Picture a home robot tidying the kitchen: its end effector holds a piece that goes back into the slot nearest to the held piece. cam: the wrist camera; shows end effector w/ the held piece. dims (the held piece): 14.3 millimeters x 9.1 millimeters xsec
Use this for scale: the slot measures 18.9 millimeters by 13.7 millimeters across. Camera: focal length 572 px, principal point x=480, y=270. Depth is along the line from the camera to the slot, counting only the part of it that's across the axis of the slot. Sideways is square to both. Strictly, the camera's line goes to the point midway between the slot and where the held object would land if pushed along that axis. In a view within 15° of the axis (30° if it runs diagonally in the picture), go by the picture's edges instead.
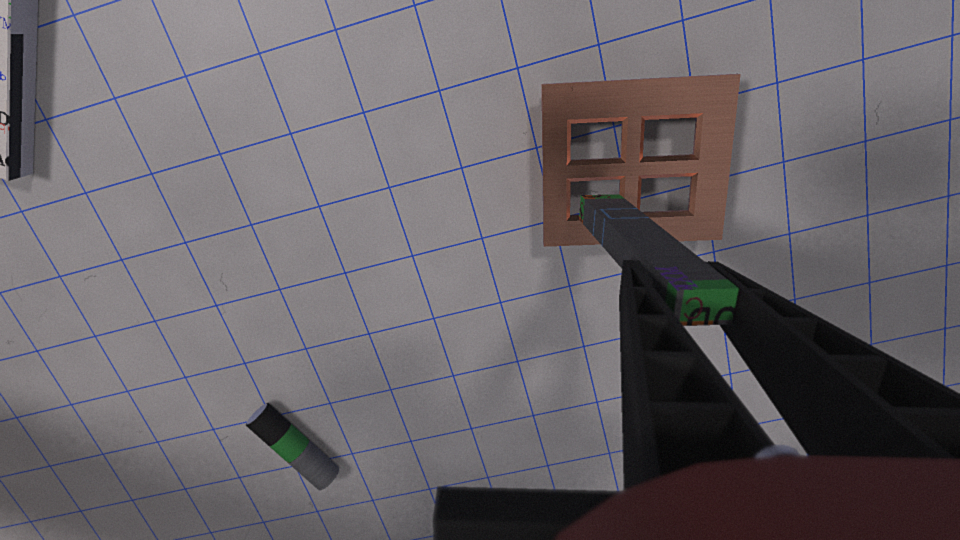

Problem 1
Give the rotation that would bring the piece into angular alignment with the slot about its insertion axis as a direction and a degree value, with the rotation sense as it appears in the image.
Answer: anticlockwise 3 deg

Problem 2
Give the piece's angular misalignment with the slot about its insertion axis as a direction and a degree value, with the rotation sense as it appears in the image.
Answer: clockwise 3 deg

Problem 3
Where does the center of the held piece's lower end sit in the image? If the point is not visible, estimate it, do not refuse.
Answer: x=599, y=206

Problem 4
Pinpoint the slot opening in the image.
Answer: x=595, y=198

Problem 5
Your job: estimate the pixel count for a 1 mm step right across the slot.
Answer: 2.7

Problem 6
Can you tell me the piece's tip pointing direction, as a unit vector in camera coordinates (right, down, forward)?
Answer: [-0.09, -0.37, 0.92]

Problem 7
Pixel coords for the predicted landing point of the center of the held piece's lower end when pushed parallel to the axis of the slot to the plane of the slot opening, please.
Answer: x=593, y=197

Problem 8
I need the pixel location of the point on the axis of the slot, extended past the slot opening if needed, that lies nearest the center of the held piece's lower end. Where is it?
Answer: x=601, y=207
